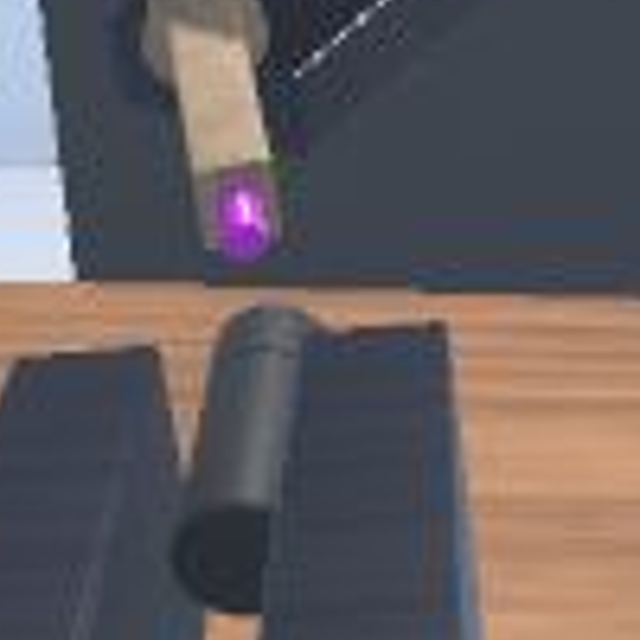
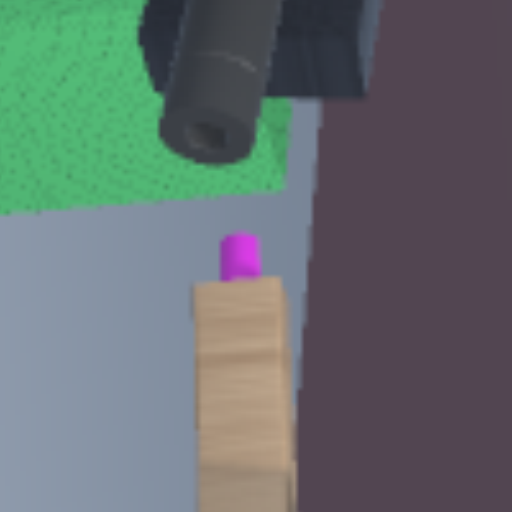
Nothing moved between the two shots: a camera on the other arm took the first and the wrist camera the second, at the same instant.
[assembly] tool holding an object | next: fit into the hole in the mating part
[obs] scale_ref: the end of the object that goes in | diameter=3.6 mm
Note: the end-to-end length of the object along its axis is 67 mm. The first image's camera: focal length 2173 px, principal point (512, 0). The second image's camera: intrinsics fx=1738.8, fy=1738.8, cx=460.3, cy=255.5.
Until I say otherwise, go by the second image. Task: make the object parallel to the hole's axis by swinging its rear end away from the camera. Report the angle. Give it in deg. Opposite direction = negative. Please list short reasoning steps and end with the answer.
If it were straight, the object would be seen about 57° from end-on
It's seen about 66° from end-on
Its rear end leans 66 - 57 = 9° further from the camera, so its tip points nearer to the camera
So: -9
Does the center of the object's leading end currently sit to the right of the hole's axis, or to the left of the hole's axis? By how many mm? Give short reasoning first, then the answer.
Tip at (239, 241), hole at (206, 136)
Gap along the axis ≈ 9.7 mm
Pushed straight in, it lands at (255, 155)
Its miss has a component of 52.3 px to the right
Scale that way ≈ 10.86 px/mm
Offset = 52.3 / 10.86 = 4.8 mm
So: right, 4.8 mm
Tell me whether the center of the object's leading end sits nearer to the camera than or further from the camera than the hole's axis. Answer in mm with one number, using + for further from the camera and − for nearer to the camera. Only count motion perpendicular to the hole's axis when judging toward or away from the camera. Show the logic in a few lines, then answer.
The second image: tip at (239, 241), hole at (206, 136)
The first image: tip at (245, 242), hole at (274, 356)
Let g be the gap along the axis, d the offset away from the second image's camera, and s the offset to the right in the second image
s ≈ 4.8 mm
In the second image it looks 8.6 mm out along the axis: 0.81 g + 0.58 d - 0.01 s = 8.6
In the first image it looks -3.6 mm across the axis (right is positive): -0.85 d - 0.53 s = -3.6
Solving: g = 9.8 mm, d = 1.2 mm
So: 1.2
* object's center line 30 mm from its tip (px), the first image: (205, 38)
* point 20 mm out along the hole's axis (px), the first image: (296, 223)
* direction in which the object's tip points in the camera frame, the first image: [0.22, 0.51, -0.83]
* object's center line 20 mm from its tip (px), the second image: (246, 454)
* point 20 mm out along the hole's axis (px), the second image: (167, 321)
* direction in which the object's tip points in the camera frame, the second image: [-0.08, -0.92, 0.39]
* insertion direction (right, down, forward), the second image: [0.09, -0.83, 0.55]
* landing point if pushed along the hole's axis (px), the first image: (231, 309)
